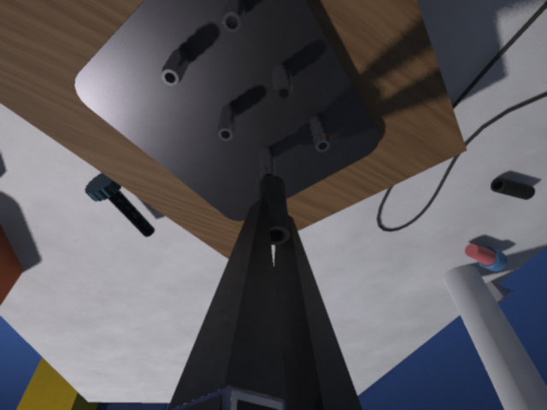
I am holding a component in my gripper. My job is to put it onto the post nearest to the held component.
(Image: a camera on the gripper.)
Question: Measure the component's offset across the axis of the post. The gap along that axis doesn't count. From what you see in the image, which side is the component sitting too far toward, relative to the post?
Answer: The right

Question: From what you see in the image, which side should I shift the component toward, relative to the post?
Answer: The left

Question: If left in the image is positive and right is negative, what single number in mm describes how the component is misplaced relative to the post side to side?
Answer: -1.8 mm
